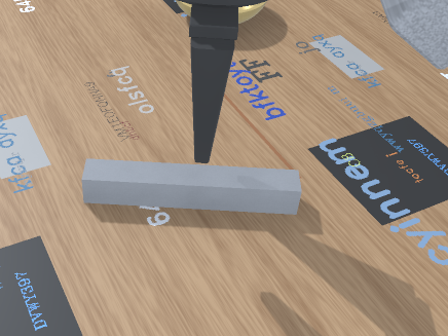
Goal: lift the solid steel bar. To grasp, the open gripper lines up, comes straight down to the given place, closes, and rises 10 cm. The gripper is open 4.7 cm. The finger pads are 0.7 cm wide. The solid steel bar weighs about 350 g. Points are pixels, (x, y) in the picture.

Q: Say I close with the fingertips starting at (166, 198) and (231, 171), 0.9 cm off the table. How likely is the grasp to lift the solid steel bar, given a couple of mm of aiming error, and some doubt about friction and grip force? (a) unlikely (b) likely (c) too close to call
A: a
